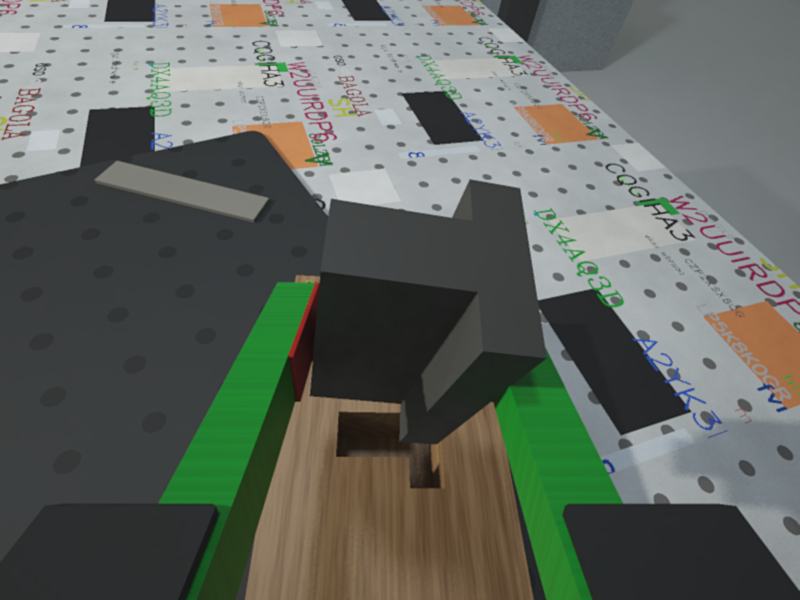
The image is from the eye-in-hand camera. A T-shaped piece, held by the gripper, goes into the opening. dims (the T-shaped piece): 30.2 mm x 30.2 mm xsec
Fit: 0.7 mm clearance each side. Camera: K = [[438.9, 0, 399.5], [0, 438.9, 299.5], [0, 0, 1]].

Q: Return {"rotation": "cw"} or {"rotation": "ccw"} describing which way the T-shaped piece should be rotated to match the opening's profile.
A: {"rotation": "ccw"}

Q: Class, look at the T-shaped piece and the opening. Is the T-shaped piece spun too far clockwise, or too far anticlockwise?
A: clockwise

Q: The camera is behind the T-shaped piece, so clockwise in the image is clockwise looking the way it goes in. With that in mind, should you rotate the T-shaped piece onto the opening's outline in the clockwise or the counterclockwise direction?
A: Rotate it in the counterclockwise direction.

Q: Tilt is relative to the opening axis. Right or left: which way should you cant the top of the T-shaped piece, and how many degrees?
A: Left, 7 degrees

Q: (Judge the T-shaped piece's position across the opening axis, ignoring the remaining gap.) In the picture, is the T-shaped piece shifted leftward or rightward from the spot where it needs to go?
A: It's shifted leftward.

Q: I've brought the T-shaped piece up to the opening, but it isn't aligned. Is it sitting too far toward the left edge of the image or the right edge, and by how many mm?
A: The left edge, 7 mm

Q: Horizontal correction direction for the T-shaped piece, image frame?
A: right

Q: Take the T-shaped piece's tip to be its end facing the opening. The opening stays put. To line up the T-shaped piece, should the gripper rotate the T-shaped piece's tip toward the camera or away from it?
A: Rotate the tip 8° toward the camera.

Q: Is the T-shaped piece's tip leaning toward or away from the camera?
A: It's leaning away from the camera.
